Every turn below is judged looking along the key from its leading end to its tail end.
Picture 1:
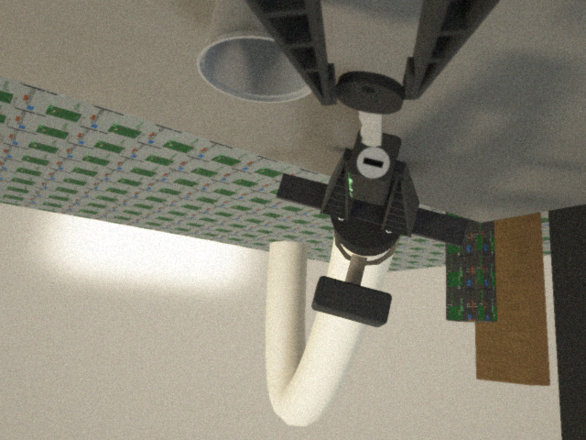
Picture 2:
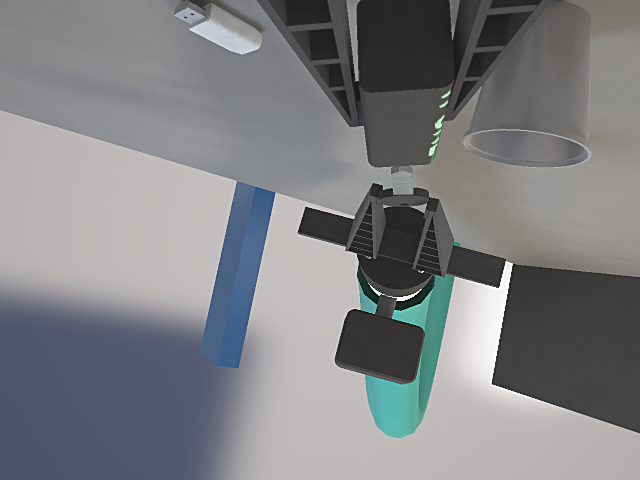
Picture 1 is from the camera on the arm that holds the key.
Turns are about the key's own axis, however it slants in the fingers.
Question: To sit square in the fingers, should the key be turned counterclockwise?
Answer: no
